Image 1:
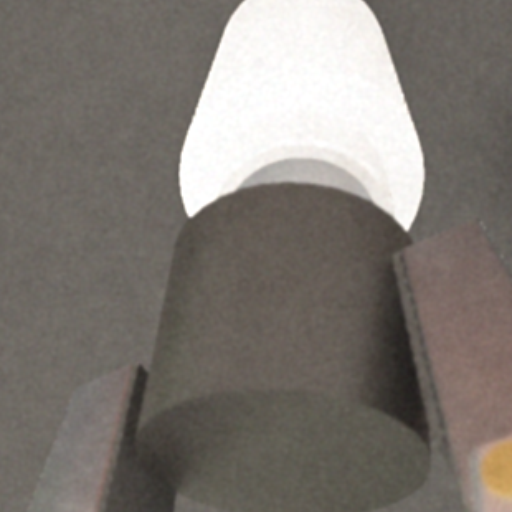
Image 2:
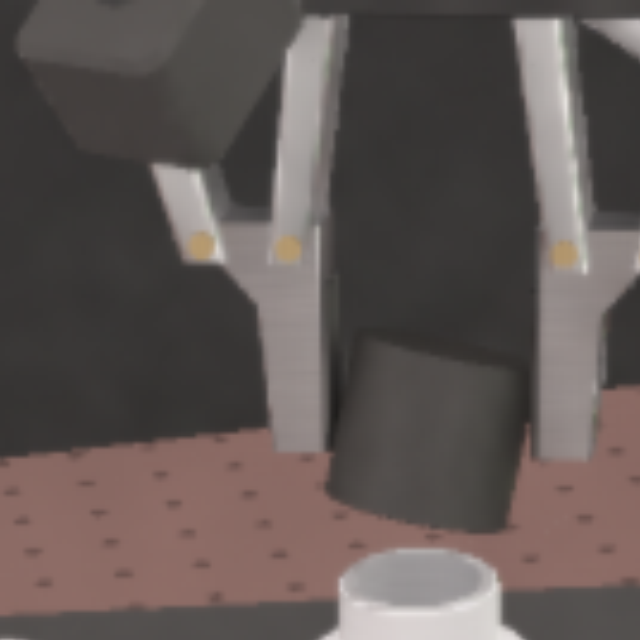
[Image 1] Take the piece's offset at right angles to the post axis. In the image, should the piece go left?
No
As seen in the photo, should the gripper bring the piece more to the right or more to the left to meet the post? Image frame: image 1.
It should bring it more to the right.
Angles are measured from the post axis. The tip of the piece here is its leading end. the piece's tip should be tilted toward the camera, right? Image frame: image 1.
no
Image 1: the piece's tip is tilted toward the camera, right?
yes
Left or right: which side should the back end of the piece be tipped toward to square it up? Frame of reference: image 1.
Right
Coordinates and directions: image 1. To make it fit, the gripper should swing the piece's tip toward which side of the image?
Left
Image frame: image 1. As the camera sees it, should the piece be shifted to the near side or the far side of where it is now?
the far side
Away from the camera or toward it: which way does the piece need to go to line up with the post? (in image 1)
away
